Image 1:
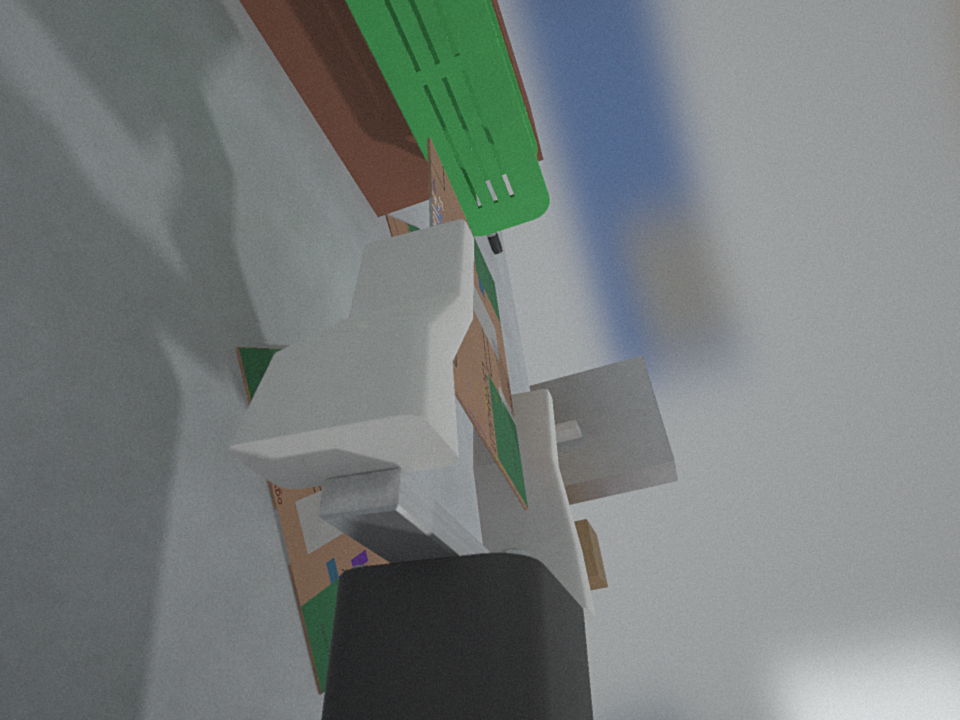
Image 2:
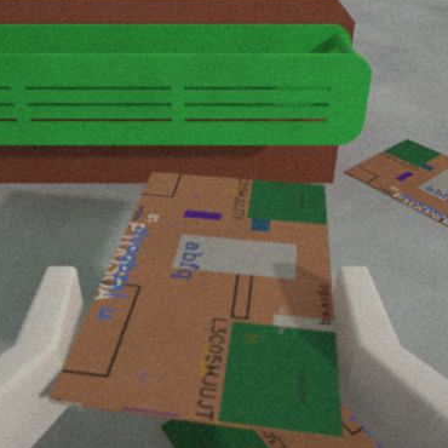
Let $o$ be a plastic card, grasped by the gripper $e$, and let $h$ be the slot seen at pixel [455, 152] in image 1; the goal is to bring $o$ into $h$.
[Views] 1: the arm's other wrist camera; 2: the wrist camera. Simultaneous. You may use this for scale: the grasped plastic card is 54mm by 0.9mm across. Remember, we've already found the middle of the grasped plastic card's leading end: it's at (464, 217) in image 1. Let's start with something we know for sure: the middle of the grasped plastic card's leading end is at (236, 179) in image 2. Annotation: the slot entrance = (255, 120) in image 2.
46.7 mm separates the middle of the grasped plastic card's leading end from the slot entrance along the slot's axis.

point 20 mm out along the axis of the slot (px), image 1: (459, 188)
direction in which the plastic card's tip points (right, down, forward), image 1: [-0.08, -0.71, 0.71]
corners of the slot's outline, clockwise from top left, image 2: (186, 118), (325, 118), (324, 122), (186, 122)
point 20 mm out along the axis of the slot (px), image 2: (259, 146)
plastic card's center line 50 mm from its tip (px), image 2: (216, 286)
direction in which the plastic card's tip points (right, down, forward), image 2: [0.14, -0.47, 0.87]
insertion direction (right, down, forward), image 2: [0.00, -0.51, 0.86]
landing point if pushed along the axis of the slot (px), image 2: (231, 113)
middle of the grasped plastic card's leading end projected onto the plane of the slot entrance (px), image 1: (453, 127)
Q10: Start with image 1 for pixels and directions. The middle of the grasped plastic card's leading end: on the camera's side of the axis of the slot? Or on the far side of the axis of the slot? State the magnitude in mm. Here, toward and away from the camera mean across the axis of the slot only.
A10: camera's side, 10 mm
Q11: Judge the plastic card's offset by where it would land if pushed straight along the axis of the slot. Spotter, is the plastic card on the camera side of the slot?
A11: Yes
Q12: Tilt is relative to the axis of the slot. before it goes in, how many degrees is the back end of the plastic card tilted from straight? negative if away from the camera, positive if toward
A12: +9°
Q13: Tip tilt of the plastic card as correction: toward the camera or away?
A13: As correction, the tip should be tilted 9° toward the camera.
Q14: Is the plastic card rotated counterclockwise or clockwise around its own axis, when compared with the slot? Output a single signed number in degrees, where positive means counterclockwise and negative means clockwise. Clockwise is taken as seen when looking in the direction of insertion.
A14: 0
